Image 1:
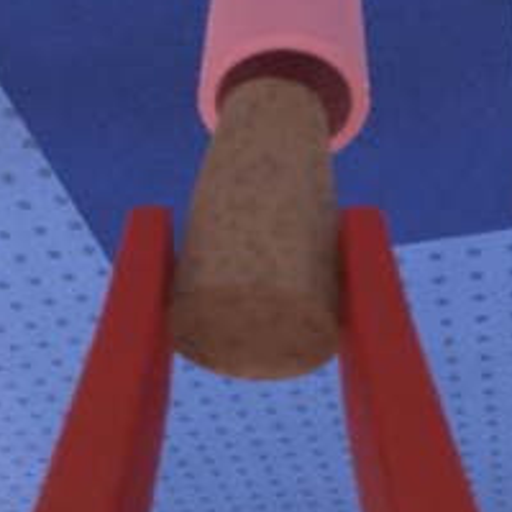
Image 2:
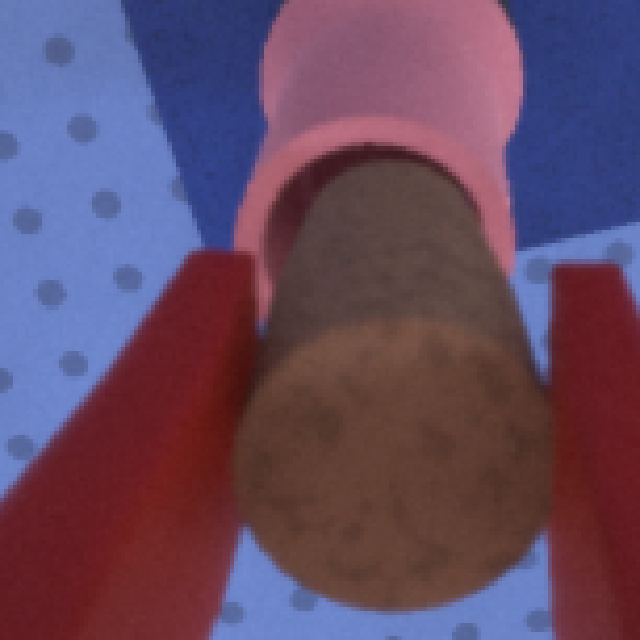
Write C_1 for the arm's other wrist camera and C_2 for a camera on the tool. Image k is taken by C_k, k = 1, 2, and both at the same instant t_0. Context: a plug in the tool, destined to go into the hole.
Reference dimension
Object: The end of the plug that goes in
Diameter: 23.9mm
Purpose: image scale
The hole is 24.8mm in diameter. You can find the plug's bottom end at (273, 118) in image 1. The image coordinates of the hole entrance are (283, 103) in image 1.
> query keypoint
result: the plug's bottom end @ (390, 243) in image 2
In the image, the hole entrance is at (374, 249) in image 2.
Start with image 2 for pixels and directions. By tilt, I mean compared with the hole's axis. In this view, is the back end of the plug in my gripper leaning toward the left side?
No
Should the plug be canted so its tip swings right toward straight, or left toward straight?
Right
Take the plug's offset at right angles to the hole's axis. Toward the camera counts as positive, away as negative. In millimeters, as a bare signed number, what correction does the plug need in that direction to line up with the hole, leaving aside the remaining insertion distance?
-2
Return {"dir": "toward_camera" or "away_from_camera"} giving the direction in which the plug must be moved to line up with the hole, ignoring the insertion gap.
{"dir": "away_from_camera"}
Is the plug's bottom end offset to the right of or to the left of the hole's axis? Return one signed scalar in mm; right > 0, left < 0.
2
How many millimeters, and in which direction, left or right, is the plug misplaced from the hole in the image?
2 mm, right
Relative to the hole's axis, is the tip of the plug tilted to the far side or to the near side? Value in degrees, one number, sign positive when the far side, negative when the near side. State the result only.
2
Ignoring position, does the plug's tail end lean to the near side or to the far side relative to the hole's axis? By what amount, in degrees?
Near side, 2°
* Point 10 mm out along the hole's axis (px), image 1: (282, 142)
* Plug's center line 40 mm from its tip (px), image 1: (254, 305)
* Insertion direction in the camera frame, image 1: [0.04, -0.68, 0.74]
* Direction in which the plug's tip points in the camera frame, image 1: [0.08, -0.69, 0.72]
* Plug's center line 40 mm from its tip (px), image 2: (397, 435)
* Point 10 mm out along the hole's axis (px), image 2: (370, 289)
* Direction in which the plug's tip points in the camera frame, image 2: [-0.04, -0.25, 0.97]
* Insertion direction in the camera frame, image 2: [0.00, -0.27, 0.96]
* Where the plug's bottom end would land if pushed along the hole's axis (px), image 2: (390, 235)
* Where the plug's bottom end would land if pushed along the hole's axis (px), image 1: (273, 110)
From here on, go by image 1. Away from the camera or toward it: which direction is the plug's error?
Away from the camera.
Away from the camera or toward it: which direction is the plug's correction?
Toward the camera.
